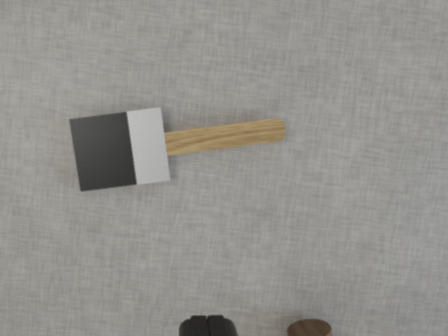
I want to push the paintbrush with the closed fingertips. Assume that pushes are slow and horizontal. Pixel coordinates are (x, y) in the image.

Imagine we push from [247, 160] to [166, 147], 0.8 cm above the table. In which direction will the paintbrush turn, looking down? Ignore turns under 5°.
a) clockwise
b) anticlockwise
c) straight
b
